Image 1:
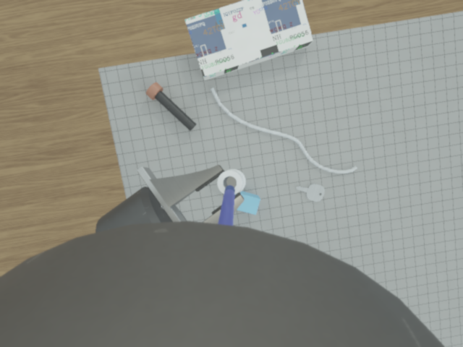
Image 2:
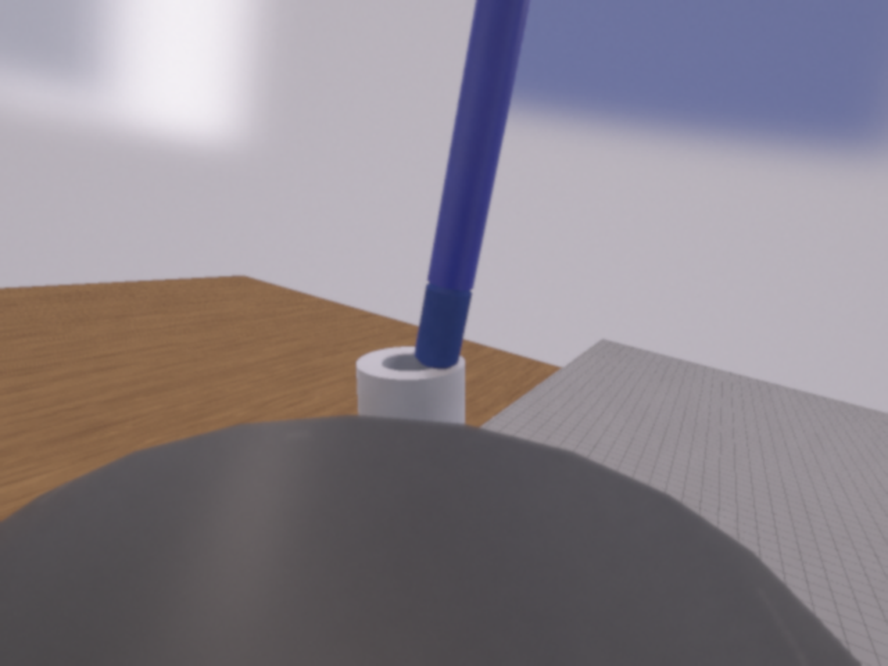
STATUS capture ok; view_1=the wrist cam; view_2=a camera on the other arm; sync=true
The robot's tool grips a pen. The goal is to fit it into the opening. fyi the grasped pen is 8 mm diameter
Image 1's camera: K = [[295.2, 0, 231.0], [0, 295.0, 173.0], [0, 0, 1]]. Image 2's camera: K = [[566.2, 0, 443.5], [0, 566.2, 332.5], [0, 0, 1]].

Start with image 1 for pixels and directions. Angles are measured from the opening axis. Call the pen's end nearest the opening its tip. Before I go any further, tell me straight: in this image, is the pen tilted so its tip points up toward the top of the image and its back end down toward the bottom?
Yes
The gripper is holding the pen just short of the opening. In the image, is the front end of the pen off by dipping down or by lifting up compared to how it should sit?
up
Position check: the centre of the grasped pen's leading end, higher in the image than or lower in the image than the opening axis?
lower
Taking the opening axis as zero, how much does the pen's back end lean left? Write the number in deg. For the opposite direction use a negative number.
-3
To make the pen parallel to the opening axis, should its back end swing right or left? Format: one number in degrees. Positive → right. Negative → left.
-3
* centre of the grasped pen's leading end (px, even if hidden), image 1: [229, 189]
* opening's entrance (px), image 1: [229, 182]
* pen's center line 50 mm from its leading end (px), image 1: [227, 209]
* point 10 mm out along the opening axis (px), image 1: [228, 183]
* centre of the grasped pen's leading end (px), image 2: [435, 362]
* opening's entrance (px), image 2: [411, 361]
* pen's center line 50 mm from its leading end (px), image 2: [493, 53]
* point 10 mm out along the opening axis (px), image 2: [410, 307]
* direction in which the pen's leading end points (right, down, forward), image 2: [-0.18, 0.94, 0.31]
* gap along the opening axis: 1 mm
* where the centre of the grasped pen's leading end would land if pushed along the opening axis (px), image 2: [435, 366]
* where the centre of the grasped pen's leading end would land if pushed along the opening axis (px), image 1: [230, 189]
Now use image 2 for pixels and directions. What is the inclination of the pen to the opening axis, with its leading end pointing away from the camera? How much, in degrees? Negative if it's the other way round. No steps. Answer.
4
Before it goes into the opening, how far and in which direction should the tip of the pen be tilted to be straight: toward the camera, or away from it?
4° toward the camera
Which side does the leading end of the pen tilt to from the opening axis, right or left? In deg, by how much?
left, 10 deg
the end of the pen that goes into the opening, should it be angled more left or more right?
right
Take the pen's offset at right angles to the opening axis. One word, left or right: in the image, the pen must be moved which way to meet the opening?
left
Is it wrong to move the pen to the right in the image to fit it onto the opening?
Yes
